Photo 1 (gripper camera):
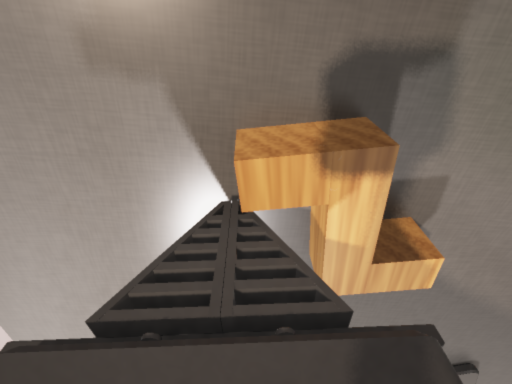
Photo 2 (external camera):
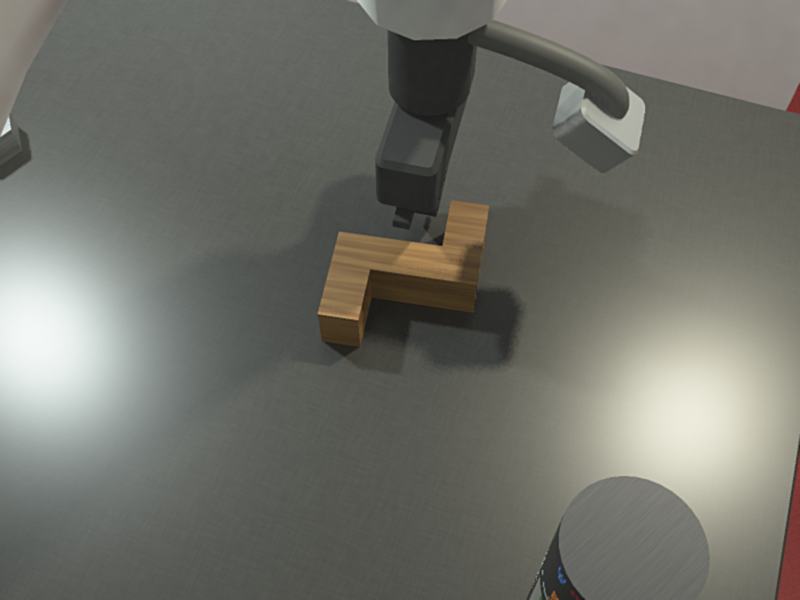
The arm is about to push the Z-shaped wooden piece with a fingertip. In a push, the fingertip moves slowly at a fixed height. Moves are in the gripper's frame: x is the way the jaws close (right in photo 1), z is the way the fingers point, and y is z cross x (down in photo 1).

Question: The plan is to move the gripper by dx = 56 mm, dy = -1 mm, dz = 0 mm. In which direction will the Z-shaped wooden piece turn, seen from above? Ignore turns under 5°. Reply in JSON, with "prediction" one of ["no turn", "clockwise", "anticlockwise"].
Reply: {"prediction": "no turn"}

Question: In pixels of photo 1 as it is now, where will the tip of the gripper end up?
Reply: [346, 208]

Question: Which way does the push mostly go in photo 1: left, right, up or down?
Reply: right
